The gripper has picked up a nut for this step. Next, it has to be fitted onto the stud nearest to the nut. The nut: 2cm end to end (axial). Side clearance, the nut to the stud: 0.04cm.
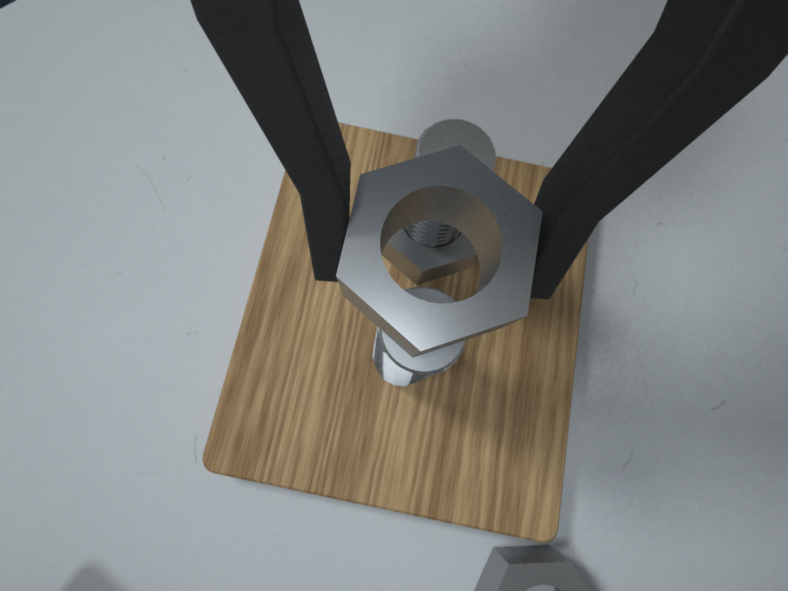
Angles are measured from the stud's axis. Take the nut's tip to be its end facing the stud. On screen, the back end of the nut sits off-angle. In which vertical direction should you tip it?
Up

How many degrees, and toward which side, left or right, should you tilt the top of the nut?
2 degrees, right

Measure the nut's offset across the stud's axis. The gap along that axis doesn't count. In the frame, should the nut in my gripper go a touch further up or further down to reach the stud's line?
down

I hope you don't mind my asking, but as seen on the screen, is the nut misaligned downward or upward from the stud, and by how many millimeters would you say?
Upward, 13.4 mm
